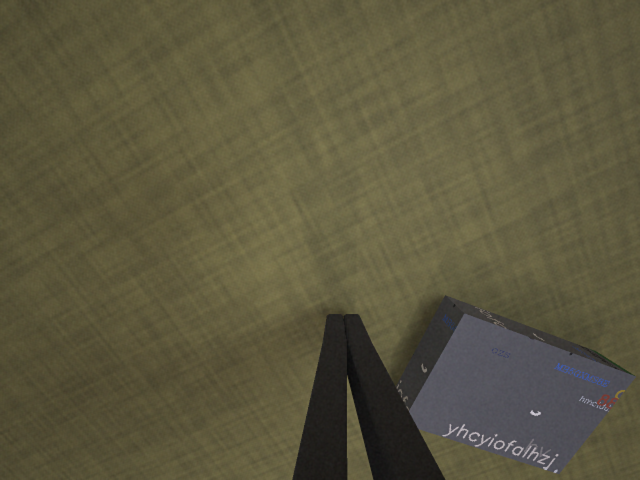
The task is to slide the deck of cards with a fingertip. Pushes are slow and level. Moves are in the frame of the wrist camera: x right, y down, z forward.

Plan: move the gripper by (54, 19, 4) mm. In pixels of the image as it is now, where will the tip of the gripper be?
(460, 367)

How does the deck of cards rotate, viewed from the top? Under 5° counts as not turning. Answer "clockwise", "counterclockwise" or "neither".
neither

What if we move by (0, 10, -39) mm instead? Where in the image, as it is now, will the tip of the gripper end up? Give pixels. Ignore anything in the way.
(354, 411)
